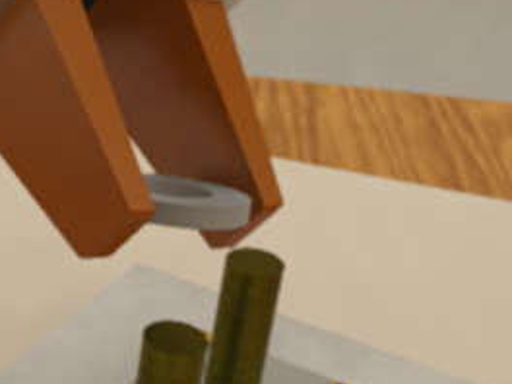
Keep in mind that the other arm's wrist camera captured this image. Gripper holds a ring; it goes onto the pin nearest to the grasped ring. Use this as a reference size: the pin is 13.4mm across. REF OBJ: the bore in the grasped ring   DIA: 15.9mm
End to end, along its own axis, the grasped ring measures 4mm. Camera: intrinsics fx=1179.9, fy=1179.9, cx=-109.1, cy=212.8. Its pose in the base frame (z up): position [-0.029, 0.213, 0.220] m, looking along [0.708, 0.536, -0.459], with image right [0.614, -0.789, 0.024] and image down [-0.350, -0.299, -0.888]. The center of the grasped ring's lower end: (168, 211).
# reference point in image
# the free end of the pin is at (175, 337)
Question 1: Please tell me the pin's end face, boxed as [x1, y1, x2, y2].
[142, 320, 208, 356]

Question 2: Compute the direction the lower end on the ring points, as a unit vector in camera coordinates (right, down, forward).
[-0.09, 0.97, 0.22]

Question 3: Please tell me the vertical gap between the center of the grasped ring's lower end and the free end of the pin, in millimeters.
28.7 mm

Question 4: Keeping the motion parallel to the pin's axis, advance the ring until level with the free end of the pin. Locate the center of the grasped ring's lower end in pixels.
(150, 334)

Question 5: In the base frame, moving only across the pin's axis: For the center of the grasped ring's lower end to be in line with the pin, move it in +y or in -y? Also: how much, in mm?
-y, 4.7 mm

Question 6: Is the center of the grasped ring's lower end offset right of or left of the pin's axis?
Left

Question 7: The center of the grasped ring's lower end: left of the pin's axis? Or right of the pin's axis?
Left

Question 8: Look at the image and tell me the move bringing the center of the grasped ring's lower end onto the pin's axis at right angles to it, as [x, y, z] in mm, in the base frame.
[2.2, -4.7, 0.0]

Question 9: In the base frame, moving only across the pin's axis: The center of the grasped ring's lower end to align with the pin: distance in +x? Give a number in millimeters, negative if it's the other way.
2.2

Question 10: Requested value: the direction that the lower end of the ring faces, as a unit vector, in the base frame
[-0.24, -0.10, -0.97]

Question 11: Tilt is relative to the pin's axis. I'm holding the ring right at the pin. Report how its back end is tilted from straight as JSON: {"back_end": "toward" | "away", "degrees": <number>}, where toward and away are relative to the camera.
{"back_end": "away", "degrees": 15}

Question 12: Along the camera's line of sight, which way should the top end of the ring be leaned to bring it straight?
Toward the camera

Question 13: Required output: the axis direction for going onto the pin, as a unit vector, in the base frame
[0.00, 0.00, -1.00]

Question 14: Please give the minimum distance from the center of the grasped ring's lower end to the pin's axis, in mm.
5.2 mm
